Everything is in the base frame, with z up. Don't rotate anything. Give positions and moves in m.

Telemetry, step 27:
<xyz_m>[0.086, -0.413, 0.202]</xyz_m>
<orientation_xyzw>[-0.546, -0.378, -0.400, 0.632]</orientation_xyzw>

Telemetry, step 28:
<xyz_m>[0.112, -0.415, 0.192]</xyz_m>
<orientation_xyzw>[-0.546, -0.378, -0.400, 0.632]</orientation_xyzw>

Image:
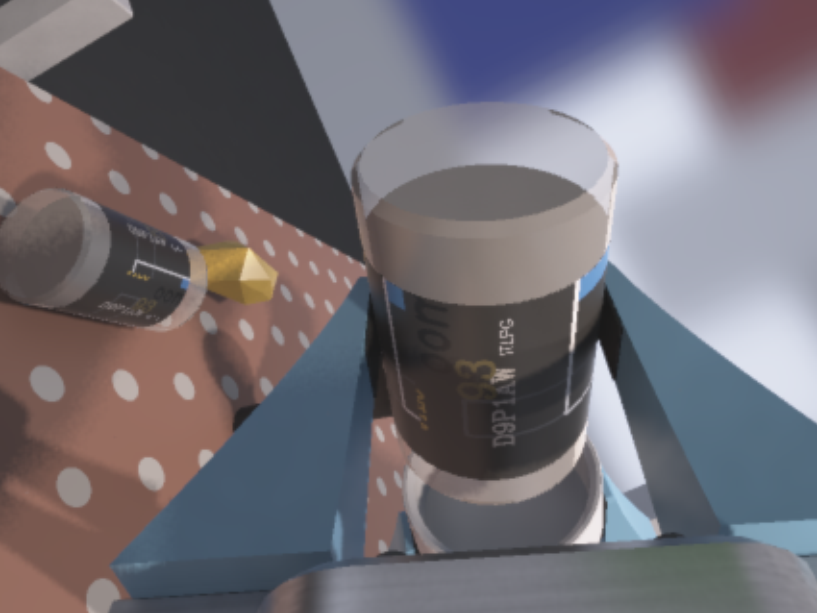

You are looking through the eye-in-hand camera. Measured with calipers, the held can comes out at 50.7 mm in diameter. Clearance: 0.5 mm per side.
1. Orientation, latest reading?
[-0.546, -0.378, -0.400, 0.632]
